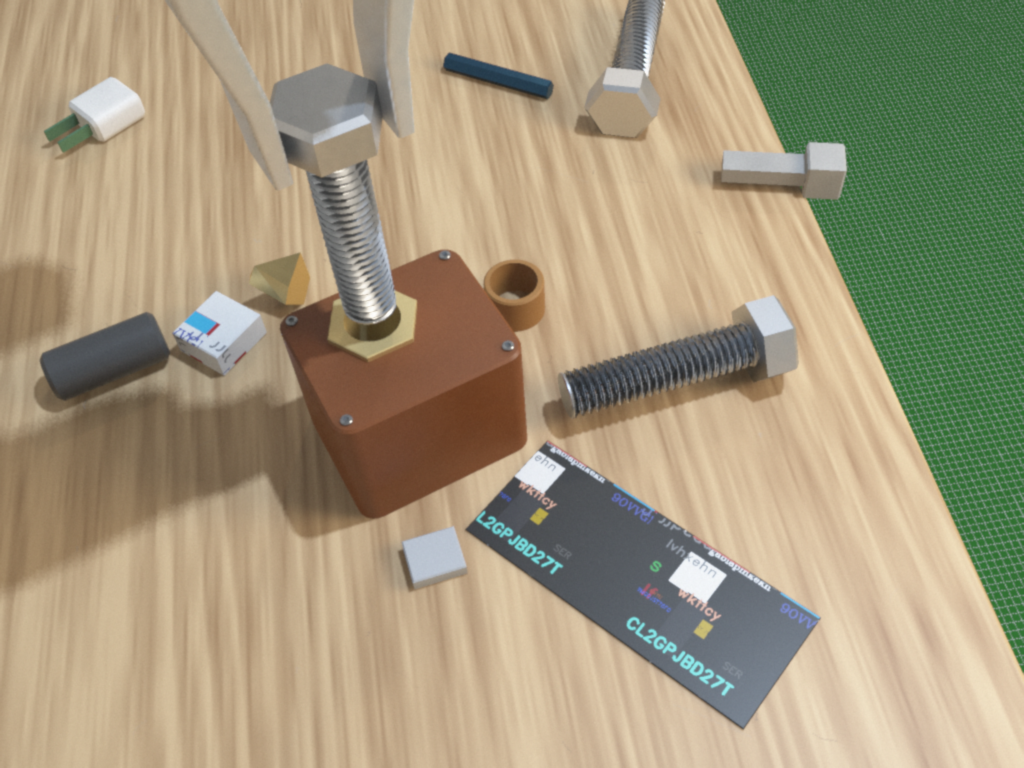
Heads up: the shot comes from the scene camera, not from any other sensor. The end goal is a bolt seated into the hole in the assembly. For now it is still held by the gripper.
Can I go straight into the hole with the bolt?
Yes. It's lined up and straight, so slide it straight in.
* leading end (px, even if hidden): (369, 304)
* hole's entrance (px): (372, 318)
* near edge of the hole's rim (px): (377, 340)
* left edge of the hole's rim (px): (343, 325)
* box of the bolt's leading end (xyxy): [345, 285, 394, 324]
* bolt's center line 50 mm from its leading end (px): (346, 205)
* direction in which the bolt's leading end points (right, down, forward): [0.05, 0.58, 0.81]
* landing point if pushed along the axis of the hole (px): (373, 318)
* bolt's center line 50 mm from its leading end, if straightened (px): (346, 205)
